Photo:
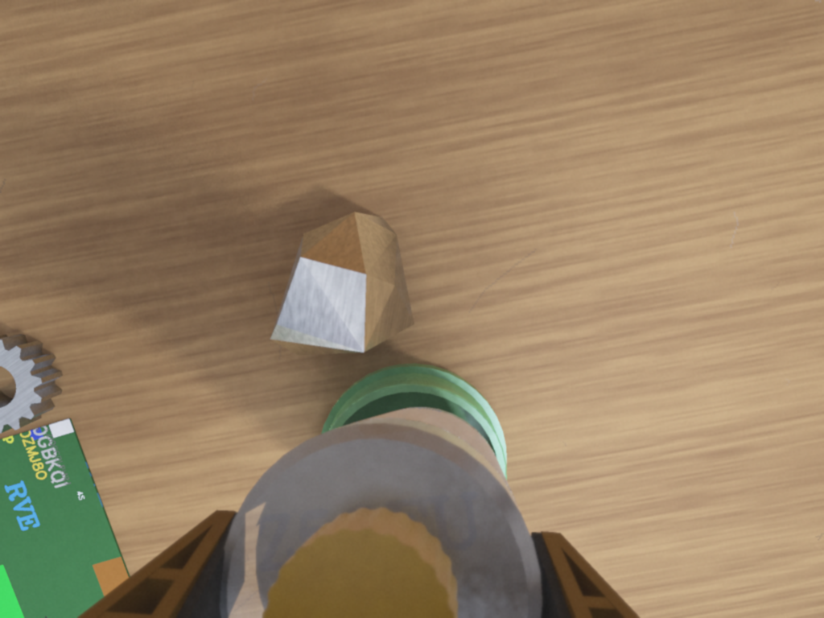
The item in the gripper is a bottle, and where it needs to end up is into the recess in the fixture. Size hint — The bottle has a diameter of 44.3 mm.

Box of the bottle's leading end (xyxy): [348, 414, 495, 567]
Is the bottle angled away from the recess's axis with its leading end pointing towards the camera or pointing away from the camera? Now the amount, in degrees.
14° away
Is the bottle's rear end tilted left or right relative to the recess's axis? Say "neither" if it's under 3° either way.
Left
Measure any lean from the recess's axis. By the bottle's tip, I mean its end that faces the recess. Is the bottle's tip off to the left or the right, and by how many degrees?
The right, 5°
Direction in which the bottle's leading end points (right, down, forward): [0.09, 0.14, 0.99]
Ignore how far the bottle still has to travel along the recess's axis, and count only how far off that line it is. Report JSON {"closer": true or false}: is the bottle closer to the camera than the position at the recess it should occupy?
{"closer": false}
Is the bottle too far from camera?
Yes
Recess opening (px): (411,477)
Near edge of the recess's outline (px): (411,391)
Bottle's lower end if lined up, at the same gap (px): (411,484)
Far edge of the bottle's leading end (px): (420,567)
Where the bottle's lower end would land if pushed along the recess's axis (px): (421,481)
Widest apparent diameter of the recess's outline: 174 px
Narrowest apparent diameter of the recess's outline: 166 px
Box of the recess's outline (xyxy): [324, 391, 498, 559]
